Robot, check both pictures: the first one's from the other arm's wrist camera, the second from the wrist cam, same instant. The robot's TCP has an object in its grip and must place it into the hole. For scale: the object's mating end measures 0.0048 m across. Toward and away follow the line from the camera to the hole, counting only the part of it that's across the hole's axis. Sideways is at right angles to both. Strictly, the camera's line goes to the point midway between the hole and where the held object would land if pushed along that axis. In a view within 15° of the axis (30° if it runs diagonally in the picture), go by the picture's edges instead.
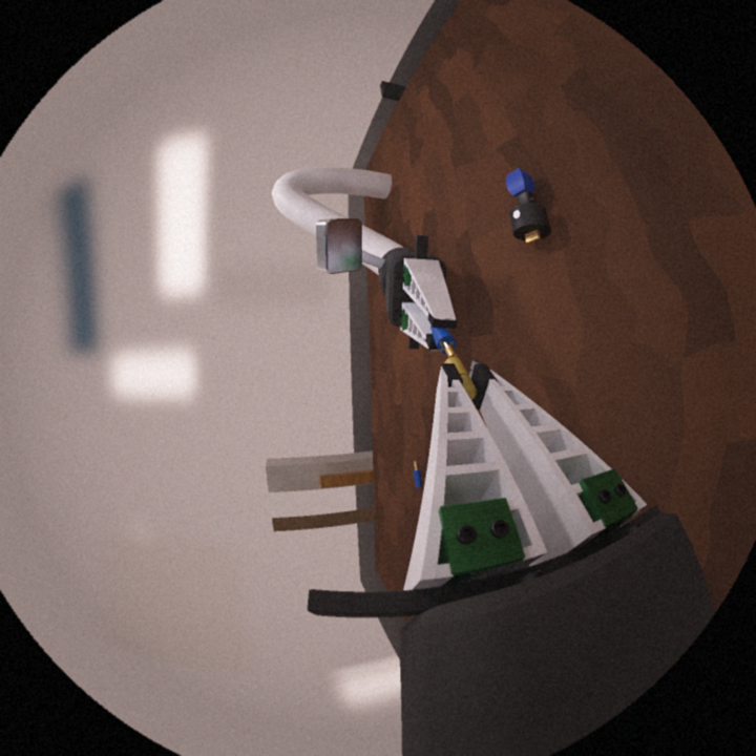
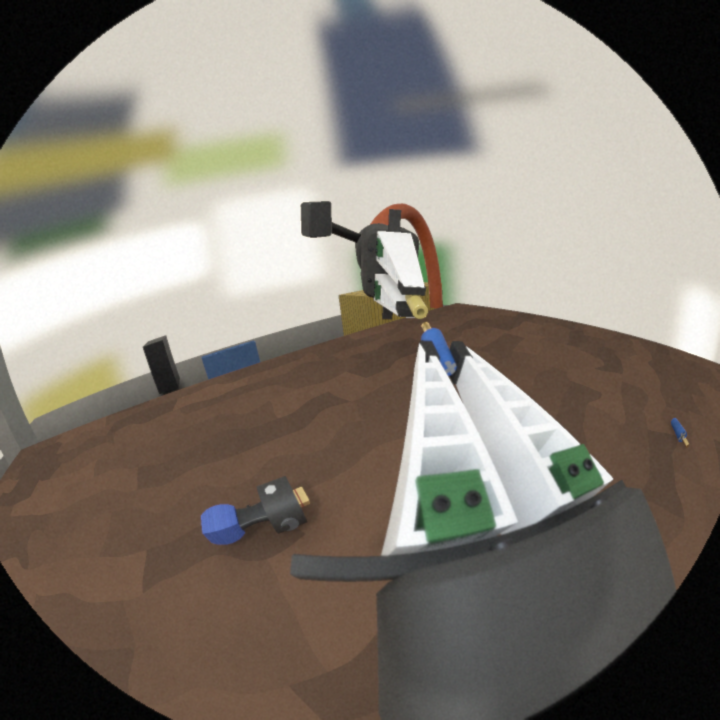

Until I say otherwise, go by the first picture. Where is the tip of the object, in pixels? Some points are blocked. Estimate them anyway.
(453, 357)
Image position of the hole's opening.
(452, 364)
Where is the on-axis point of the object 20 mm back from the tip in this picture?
(444, 341)
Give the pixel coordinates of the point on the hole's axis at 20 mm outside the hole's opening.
(443, 347)
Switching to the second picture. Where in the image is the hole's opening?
(420, 312)
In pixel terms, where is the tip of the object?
(425, 325)
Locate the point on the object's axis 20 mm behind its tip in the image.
(434, 342)
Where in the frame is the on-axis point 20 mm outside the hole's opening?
(429, 327)
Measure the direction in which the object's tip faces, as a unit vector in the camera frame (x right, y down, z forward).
[0.00, -0.57, 0.82]
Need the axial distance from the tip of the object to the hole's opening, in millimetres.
10.3
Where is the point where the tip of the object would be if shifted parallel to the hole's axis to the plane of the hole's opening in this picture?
(421, 317)
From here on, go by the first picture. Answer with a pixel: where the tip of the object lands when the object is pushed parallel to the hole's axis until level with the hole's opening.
(458, 366)
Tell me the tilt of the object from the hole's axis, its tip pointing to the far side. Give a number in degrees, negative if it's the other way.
0
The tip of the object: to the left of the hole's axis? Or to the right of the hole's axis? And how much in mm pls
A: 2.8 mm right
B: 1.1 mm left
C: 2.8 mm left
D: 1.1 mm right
A
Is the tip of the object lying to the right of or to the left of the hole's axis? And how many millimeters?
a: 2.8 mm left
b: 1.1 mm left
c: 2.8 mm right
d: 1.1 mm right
c
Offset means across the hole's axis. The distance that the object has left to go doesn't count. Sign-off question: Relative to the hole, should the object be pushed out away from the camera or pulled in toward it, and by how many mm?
In toward the camera, 3.1 mm
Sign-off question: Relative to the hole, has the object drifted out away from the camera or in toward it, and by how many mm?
Out away from the camera, 3.1 mm
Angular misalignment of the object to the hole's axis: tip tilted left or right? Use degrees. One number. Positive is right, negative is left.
0
